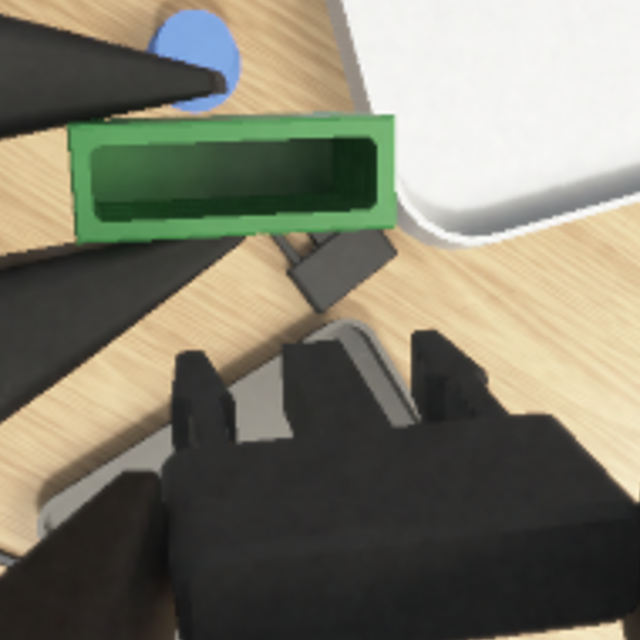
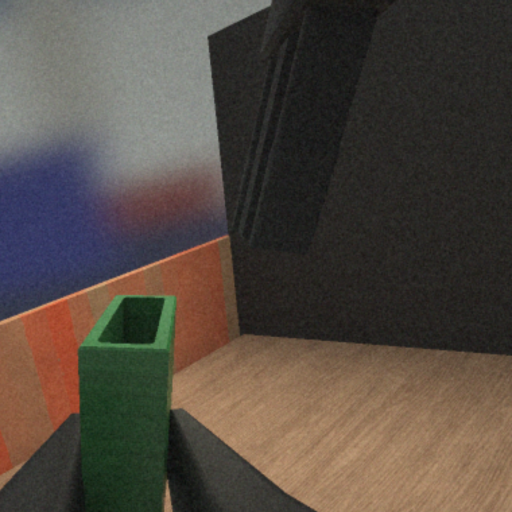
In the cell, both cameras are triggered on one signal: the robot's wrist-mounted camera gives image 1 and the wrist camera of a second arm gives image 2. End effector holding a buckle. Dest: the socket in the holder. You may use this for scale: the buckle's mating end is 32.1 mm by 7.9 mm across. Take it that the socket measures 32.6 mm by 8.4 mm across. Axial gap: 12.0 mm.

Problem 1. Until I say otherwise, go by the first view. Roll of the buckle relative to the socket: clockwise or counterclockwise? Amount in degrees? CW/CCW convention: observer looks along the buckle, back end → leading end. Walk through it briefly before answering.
Across its leading end, its midline runs from x=178, y=386 to x=438, y=362
Matched to the socket, that would run from x=177, y=383 to x=438, y=365
So it's rolled about 2° counterclockwise
Answer: 2 degrees counterclockwise
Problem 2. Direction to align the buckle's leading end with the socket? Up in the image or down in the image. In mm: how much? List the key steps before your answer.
Leading end at x=310, y=374, socket at x=237, y=178
Gap along the axis ≈ 12.0 mm
Pushed straight in, it lands at x=292, y=352
Its miss has a component of 174.6 px down in the image
Scale that way ≈ 8.64 px/mm
Offset = 174.6 / 8.64 = 20.2 mm
Answer: 20.2 mm up
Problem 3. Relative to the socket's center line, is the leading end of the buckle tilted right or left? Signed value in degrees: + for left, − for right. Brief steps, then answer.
Leading end at x=310, y=374
30 mm back along its center line: x=371, y=494
If it were straight, that would be at x=372, y=450
The difference has a component of 0.5 px right
At about 11.34 px/mm, that's 0.5 / 11.34 = 0.0 mm
Its back end leans asin(0.0 / 30) = 0° that way
Answer: 0
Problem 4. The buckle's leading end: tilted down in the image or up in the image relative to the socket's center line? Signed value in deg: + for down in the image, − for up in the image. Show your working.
Leading end at x=310, y=374
30 mm back along its center line: x=371, y=494
If it were straight, that would be at x=372, y=450
The difference has a component of 45.1 px down in the image
At about 11.08 px/mm, that's 45.1 / 11.08 = 4.1 mm
Its back end leans asin(4.1 / 30) = 8° that way, so its leading end points up in the image
Answer: -8
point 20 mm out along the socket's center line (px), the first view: x=261, y=191
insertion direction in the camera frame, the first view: [-0.17, -0.27, 0.95]
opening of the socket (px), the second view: x=136, y=316
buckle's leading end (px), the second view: x=263, y=240
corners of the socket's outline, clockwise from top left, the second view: x=124, y=296, x=165, y=297, x=154, y=344, x=95, y=342
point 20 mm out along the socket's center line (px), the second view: x=138, y=190
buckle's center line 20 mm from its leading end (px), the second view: x=298, y=100
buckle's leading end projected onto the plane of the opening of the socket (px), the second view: x=254, y=311
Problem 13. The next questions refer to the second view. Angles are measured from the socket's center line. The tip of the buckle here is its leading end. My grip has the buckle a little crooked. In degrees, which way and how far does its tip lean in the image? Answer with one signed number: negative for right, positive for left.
8°
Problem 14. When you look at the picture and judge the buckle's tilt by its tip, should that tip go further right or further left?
The tip should go further right.
